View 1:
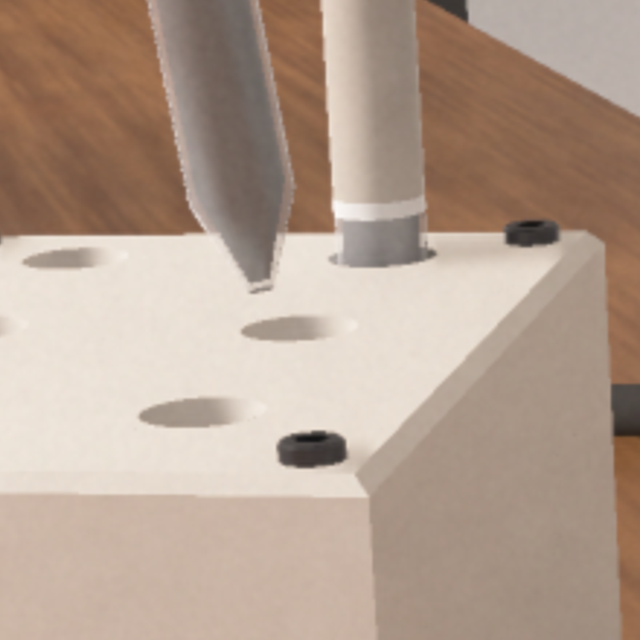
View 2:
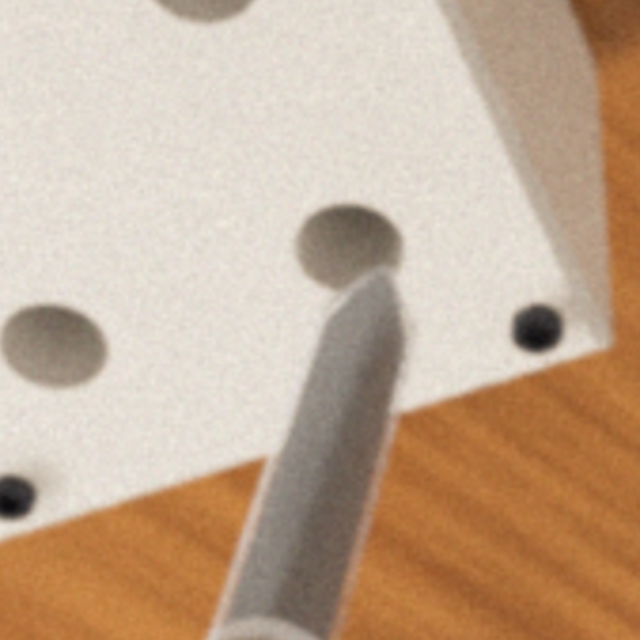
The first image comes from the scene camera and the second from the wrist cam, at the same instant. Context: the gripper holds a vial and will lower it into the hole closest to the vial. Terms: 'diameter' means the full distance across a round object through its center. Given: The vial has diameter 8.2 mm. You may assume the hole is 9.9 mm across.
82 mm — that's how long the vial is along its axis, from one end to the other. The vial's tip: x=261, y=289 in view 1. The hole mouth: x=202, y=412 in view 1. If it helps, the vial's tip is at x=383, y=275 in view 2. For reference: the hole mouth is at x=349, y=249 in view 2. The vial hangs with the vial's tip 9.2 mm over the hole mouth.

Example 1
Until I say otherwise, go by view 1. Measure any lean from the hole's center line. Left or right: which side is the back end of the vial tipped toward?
Left
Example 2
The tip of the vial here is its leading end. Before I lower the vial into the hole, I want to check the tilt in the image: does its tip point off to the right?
Yes
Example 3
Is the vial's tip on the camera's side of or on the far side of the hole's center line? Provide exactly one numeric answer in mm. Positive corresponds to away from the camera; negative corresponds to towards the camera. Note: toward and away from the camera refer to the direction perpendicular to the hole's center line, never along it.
0
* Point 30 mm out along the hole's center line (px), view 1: x=176, y=26
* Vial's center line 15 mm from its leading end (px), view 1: x=222, y=99
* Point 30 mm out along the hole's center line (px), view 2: x=315, y=471
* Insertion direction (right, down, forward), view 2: [-0.06, -0.51, 0.86]
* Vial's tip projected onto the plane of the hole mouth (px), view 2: x=390, y=216
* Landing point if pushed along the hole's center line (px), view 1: x=268, y=406
